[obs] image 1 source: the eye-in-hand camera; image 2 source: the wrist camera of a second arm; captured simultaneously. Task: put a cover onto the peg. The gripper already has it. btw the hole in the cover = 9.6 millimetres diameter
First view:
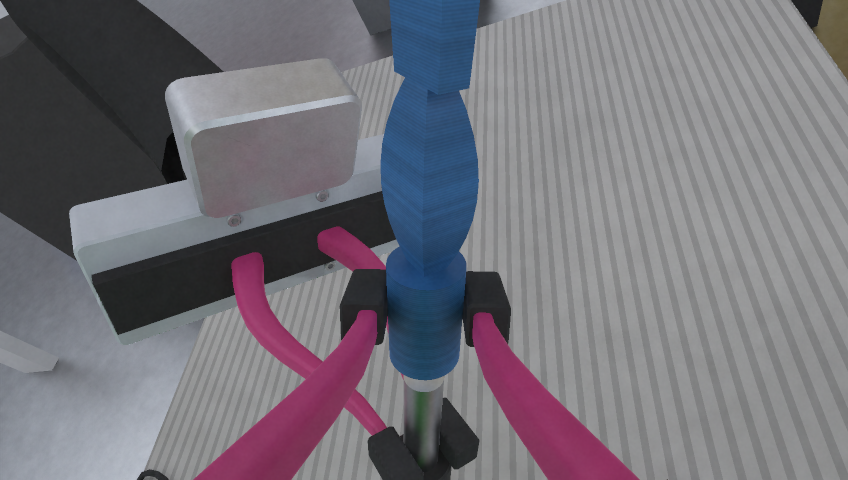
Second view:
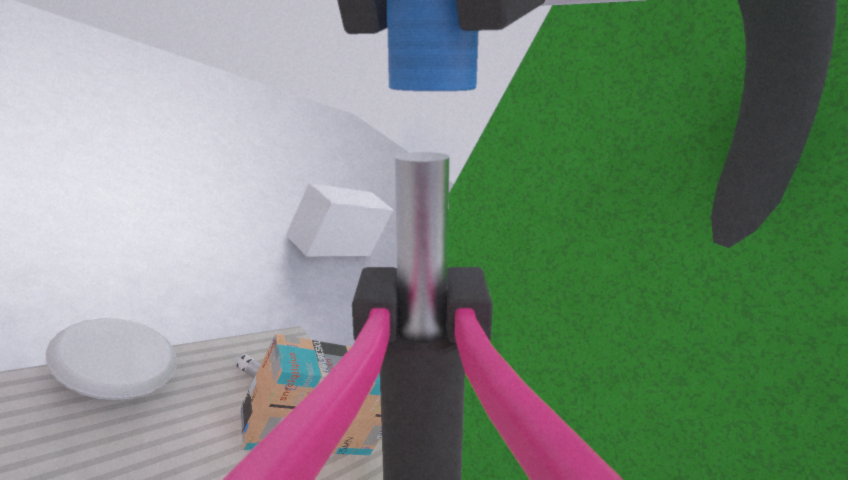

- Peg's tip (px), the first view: (423, 375)
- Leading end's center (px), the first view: (424, 352)
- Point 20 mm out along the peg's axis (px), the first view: (426, 311)
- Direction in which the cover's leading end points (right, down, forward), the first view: [-0.01, 0.82, 0.58]
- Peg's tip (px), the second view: (422, 156)
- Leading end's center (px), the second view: (432, 88)
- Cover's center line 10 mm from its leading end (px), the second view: (433, 23)
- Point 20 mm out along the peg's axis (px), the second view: (422, 28)
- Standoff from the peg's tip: 10.8 mm
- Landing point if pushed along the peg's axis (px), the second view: (432, 154)
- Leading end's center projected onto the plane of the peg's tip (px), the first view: (423, 385)
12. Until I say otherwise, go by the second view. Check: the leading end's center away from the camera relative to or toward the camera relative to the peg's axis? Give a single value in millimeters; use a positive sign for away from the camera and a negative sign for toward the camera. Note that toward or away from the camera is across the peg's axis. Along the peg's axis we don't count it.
2.4
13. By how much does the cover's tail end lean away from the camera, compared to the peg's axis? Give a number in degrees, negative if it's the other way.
-1
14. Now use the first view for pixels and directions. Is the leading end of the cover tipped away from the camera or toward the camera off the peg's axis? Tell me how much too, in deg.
1 degree toward
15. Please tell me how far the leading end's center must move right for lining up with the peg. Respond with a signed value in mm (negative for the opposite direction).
0.1
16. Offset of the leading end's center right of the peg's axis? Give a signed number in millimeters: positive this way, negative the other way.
-0.1
